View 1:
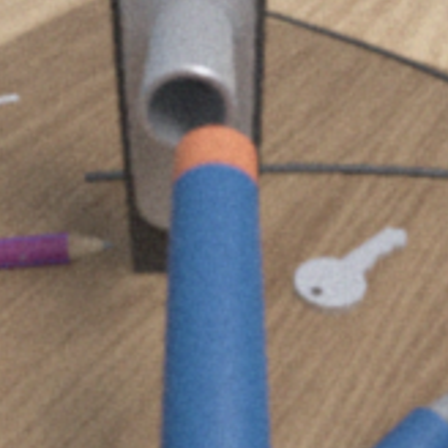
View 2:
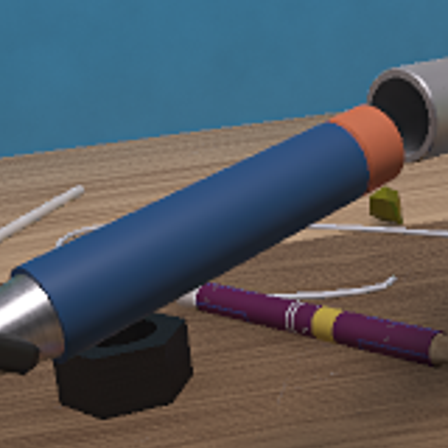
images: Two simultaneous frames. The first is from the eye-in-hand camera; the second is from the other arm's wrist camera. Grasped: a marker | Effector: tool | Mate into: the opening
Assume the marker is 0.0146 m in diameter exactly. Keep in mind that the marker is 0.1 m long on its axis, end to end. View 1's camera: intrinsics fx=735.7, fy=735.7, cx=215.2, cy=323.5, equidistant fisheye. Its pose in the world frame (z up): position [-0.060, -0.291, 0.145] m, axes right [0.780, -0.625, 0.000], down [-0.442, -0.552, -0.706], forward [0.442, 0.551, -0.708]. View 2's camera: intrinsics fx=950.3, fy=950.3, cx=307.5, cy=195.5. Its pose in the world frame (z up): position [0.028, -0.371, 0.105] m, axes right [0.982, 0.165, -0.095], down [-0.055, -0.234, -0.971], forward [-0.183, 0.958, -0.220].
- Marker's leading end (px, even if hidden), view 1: [214, 155]
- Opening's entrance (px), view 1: [186, 111]
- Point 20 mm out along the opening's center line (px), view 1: [182, 169]
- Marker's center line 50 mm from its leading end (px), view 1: [215, 406]
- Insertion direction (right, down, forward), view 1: [0.00, -0.71, 0.71]
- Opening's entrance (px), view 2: [399, 116]
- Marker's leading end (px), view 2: [377, 142]
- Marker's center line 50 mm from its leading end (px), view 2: [149, 258]
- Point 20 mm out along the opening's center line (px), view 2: [321, 135]
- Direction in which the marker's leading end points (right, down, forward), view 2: [0.71, -0.38, 0.59]
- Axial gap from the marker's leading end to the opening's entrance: 11.7 mm
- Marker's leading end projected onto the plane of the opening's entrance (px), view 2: [420, 130]
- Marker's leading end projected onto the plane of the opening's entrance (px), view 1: [214, 122]
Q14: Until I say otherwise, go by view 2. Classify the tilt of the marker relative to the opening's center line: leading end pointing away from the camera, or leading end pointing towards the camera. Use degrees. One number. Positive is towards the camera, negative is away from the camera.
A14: +2
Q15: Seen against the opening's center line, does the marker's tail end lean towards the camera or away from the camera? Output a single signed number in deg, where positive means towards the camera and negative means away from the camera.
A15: -2
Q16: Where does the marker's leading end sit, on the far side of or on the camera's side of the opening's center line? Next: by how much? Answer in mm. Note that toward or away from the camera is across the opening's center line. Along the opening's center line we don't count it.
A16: Camera's side, 4.6 mm
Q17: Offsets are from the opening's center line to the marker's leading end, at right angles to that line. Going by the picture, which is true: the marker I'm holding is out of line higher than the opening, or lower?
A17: lower
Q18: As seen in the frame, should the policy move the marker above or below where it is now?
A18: Above
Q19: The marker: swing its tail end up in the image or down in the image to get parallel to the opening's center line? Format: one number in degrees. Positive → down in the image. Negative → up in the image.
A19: -9
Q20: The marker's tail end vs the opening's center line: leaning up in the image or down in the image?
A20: Down
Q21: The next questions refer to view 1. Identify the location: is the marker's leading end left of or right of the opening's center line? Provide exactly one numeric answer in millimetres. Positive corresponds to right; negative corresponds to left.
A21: +5.4
